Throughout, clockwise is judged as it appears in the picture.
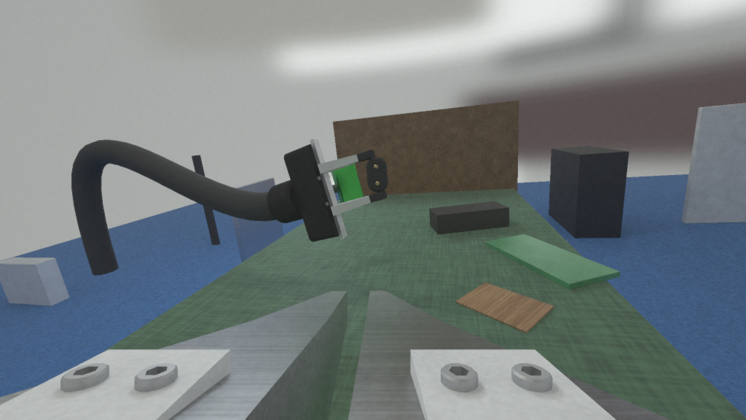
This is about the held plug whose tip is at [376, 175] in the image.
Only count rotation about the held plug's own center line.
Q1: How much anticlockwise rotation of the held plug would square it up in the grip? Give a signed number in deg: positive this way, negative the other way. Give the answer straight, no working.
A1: 11

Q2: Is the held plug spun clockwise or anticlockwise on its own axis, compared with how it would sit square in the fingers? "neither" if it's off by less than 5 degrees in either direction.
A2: Clockwise
